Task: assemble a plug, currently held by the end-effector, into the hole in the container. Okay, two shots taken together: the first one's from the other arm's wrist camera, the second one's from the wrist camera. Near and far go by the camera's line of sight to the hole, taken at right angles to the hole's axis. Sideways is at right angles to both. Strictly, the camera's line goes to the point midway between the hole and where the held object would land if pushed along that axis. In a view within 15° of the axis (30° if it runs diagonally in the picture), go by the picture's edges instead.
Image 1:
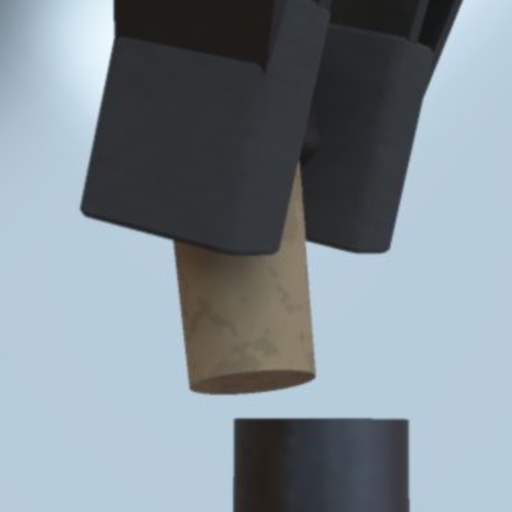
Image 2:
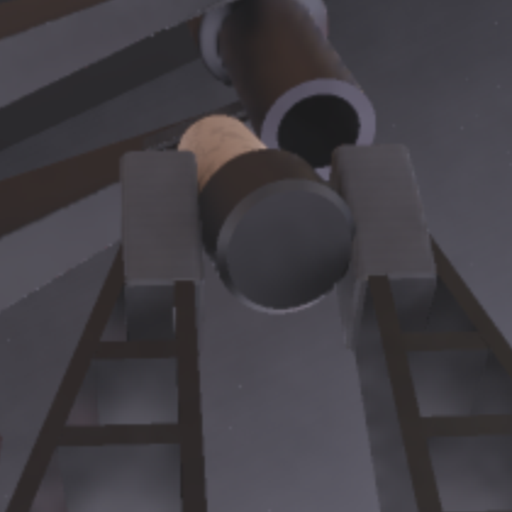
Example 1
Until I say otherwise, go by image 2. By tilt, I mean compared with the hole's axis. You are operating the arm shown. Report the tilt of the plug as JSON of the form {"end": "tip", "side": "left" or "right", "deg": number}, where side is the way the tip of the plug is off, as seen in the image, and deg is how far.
{"end": "tip", "side": "left", "deg": 7.5}
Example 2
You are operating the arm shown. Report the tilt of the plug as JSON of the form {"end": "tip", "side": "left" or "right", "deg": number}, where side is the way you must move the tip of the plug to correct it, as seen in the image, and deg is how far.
{"end": "tip", "side": "right", "deg": 7.5}
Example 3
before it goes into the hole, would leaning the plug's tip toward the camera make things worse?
no
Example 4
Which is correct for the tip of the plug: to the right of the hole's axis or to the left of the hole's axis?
Left
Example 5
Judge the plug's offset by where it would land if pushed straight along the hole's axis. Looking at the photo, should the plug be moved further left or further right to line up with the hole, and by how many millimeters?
Further right, 15 mm
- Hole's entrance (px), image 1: [321, 419]
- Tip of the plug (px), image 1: [252, 382]
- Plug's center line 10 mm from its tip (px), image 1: [242, 273]
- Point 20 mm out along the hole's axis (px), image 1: [321, 217]
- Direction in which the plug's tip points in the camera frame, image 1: [0.10, 0.96, -0.27]
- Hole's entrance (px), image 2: [318, 131]
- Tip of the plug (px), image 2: [216, 152]
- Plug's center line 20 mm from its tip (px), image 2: [257, 207]
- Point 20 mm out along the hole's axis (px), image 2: [359, 204]
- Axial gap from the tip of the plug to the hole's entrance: 3 mm
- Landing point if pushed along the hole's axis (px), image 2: [212, 142]
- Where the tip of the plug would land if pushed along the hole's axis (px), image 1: [252, 416]
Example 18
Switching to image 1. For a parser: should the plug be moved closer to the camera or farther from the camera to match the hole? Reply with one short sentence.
It should be moved farther from the camera.
